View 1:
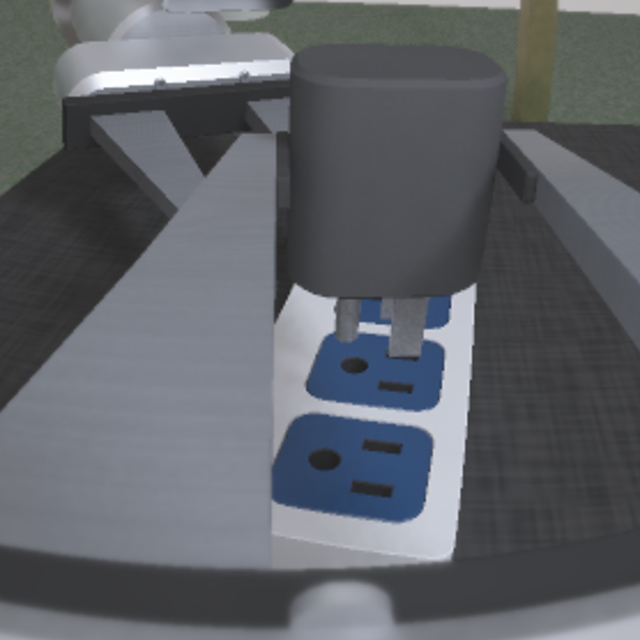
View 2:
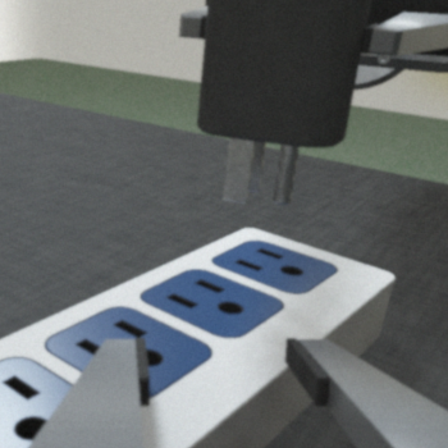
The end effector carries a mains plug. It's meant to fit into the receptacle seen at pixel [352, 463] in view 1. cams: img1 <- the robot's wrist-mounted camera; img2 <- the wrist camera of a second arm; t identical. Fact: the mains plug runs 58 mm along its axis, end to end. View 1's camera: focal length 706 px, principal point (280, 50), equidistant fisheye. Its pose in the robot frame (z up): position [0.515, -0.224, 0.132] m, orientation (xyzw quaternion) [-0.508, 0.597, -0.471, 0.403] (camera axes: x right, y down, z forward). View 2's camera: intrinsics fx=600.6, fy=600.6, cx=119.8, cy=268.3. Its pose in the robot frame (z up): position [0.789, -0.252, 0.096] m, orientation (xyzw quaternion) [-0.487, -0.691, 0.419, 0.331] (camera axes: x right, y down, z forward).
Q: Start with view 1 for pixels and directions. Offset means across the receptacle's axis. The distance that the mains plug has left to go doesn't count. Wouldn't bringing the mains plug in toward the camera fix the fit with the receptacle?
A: Yes
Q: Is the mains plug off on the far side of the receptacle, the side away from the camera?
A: Yes
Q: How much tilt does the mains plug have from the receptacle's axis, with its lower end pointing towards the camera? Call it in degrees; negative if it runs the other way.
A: -1
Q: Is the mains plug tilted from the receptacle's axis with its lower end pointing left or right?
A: left
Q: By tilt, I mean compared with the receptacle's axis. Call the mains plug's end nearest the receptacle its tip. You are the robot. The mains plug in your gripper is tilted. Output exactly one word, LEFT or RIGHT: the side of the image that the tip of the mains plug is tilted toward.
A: LEFT
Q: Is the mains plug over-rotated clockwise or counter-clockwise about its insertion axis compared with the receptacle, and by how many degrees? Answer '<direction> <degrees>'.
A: counter-clockwise 15
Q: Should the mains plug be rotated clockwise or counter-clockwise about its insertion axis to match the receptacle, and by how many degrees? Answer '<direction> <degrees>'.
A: clockwise 15
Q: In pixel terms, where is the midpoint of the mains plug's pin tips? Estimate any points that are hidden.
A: (374, 336)
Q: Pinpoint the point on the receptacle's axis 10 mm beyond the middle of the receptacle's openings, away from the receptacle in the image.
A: (355, 430)
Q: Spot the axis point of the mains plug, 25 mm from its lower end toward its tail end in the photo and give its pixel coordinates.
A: (385, 232)
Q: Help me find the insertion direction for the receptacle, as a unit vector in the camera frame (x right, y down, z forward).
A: [0.00, 0.97, 0.23]
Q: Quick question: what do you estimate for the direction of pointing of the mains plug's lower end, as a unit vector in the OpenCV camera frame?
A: [-0.02, 0.97, 0.26]
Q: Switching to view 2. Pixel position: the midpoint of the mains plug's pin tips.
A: (260, 199)
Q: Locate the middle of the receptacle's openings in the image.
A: (274, 264)
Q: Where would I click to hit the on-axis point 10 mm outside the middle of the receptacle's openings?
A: (279, 234)
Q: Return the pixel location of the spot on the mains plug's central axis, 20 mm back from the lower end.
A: (270, 124)
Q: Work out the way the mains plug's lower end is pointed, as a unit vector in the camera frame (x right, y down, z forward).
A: [-0.04, 0.92, 0.40]
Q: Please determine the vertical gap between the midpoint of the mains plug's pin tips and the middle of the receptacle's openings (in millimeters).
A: 24
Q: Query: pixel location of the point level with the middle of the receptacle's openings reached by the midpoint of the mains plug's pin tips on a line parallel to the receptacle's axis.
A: (247, 277)
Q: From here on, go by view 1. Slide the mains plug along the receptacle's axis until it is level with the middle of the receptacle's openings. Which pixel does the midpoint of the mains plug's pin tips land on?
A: (367, 419)
